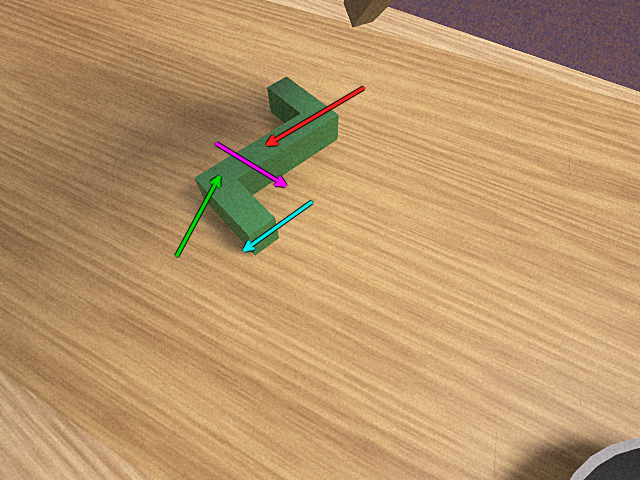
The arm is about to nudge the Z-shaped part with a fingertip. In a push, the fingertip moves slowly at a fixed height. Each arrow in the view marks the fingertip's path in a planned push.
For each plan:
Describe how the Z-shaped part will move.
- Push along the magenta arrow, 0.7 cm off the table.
It slides, and turns counterclockwise by about 45° (seen from above).
